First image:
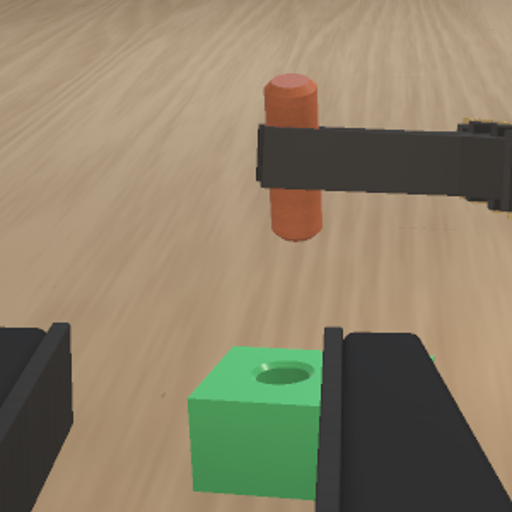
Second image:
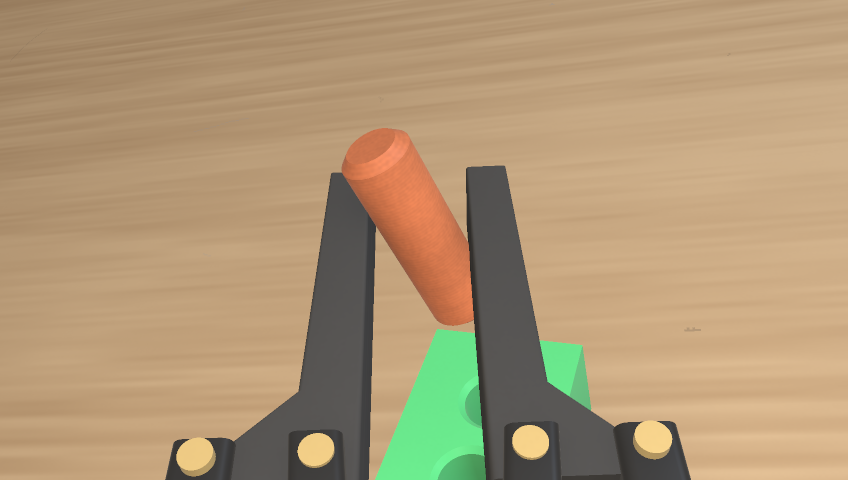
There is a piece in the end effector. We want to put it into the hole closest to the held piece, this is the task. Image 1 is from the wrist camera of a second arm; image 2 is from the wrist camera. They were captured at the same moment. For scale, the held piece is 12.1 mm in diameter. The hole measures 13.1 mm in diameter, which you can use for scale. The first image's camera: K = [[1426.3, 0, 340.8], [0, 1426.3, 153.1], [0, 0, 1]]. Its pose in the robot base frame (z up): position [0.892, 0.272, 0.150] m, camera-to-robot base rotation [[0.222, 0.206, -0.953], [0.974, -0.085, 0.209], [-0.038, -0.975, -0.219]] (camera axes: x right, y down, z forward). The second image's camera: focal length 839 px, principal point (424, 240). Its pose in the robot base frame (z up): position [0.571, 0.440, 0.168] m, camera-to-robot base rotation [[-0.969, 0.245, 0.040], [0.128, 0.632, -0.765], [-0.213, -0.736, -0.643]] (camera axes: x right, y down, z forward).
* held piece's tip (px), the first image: (297, 233)
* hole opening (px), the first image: (282, 372)
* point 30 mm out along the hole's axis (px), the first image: (276, 252)
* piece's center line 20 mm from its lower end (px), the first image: (293, 156)
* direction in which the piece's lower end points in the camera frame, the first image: [0.03, 0.91, 0.42]
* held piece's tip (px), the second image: (466, 306)
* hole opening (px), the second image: (493, 399)
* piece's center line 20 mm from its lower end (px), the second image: (420, 230)
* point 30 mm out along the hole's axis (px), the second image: (468, 303)
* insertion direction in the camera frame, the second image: [0.21, 0.74, 0.64]
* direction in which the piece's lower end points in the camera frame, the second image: [0.42, 0.69, 0.59]
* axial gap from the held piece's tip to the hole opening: 34.5 mm
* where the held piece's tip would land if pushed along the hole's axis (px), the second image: (495, 418)
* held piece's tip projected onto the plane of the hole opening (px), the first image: (303, 370)
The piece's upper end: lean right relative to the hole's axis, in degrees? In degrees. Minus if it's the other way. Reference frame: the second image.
-12
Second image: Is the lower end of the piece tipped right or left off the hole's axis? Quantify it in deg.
12° right
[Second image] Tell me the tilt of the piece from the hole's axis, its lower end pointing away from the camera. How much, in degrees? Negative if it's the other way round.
-2
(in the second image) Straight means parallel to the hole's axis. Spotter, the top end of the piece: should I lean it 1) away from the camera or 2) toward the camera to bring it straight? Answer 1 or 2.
2
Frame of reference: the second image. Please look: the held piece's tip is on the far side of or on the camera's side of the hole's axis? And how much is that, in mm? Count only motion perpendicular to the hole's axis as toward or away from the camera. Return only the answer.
5.1 mm to the camera's side
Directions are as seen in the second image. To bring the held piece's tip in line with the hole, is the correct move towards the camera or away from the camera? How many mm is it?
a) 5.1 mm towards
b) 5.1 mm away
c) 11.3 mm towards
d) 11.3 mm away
b
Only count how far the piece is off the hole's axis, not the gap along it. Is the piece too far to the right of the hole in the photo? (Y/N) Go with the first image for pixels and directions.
Y
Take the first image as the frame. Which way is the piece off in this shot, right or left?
It's off to the right.
